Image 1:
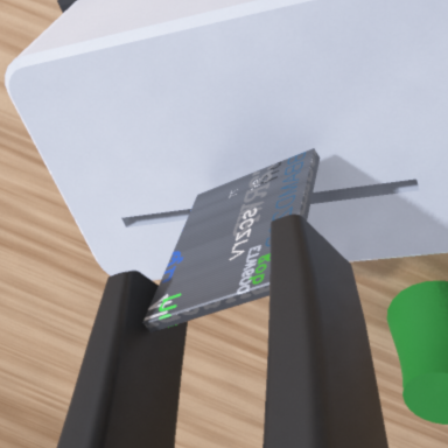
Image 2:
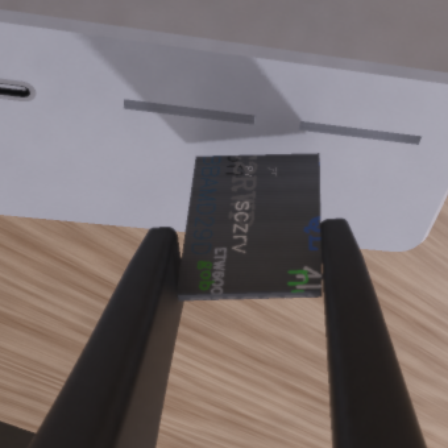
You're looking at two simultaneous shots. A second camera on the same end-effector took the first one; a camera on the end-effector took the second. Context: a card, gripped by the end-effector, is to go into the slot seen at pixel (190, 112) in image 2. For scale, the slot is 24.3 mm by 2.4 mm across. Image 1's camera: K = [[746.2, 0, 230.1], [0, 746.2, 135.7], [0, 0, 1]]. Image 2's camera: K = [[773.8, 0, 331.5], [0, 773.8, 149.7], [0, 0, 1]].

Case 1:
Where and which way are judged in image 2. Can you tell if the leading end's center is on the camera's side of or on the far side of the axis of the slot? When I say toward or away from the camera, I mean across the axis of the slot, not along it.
far side

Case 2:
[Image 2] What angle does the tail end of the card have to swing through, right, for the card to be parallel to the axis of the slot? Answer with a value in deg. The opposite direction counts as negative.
2

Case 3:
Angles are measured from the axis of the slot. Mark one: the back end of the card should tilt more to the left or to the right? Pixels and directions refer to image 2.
right

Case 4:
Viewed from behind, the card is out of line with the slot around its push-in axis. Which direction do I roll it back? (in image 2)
Clockwise
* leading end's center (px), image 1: [256, 176]
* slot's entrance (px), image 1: [347, 193]
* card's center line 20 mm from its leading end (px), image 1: [232, 251]
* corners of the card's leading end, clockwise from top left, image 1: [197, 194], [314, 147], [320, 157], [203, 202]
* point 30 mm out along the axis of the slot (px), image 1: [323, 320]
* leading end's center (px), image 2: [258, 157]
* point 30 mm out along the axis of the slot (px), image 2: [176, 239]
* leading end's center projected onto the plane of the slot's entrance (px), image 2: [258, 149]
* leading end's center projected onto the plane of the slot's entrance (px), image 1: [259, 168]
